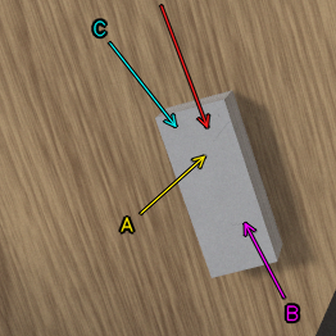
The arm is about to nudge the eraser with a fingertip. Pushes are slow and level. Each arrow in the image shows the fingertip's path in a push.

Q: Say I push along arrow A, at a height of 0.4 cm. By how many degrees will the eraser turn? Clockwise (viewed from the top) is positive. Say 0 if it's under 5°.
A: 25
